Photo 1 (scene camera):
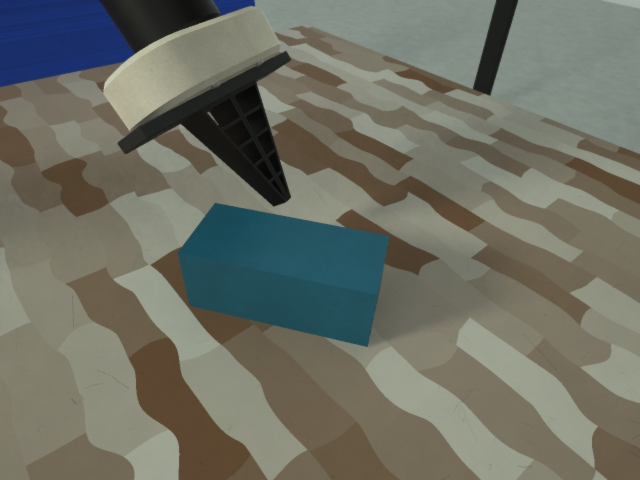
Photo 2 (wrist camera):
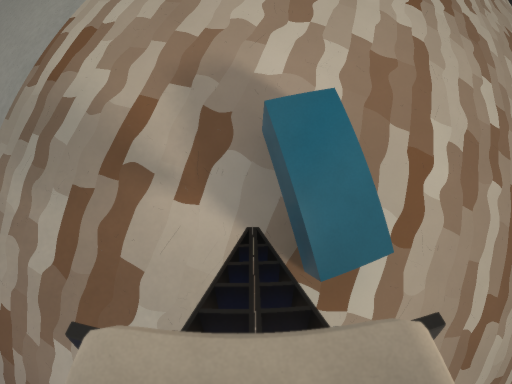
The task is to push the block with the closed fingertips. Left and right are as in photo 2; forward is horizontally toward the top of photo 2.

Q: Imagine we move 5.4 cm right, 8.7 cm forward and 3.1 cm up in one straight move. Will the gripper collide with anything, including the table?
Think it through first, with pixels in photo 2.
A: Path of the gripper's tip: (252, 235) to (361, 49)
Height above the table: 2.7 cm to 5.7 cm
After 3.0 cm, a finger hits the block at (291, 179).
Answer: Yes
